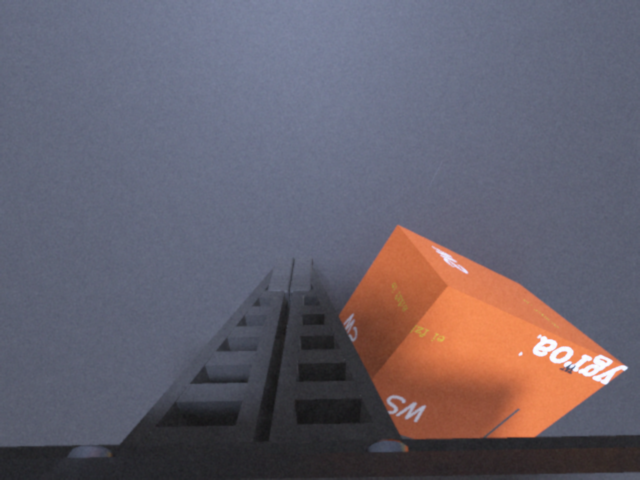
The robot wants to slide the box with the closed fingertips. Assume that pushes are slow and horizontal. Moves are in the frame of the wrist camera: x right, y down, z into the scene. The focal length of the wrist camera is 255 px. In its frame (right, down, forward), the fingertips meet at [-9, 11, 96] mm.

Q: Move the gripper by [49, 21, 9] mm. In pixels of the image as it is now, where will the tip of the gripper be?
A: [416, 317]

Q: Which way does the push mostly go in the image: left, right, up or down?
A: right

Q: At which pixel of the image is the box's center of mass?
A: [445, 339]

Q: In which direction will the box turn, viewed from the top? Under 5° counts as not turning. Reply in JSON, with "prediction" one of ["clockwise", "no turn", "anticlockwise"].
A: {"prediction": "no turn"}

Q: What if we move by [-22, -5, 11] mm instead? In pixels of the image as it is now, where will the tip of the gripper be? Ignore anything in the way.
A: [247, 255]

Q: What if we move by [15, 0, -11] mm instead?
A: [337, 273]

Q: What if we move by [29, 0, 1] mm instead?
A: [370, 269]

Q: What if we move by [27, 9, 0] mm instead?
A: [367, 294]
